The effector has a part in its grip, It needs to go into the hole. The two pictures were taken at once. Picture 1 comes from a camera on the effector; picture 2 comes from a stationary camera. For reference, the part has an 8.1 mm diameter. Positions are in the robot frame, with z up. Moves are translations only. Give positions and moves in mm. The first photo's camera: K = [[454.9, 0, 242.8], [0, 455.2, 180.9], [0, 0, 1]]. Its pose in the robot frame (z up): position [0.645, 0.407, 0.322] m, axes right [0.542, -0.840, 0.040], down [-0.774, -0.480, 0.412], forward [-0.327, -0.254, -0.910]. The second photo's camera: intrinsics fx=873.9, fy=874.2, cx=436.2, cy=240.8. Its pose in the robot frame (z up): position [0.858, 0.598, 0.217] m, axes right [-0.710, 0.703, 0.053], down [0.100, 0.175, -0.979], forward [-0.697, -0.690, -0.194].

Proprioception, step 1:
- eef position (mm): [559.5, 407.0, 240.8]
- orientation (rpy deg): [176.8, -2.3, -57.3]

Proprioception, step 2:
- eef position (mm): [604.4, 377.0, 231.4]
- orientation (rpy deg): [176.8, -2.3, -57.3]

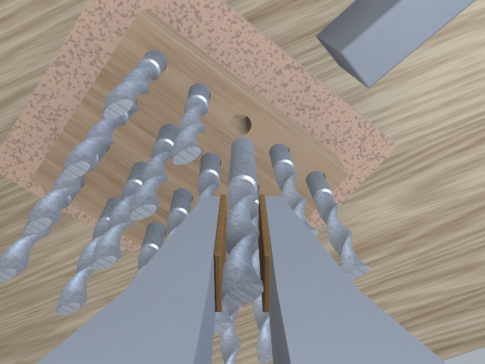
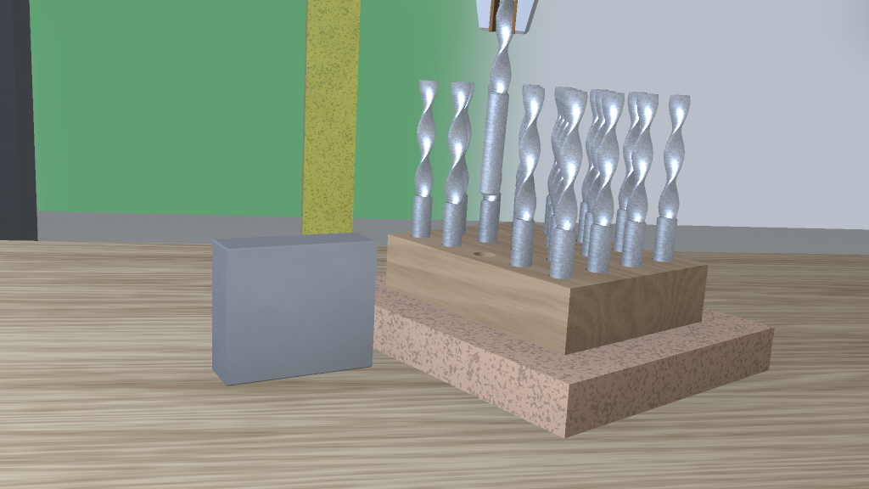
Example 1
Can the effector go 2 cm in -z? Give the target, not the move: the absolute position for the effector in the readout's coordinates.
[604.4, 377.0, 211.4]
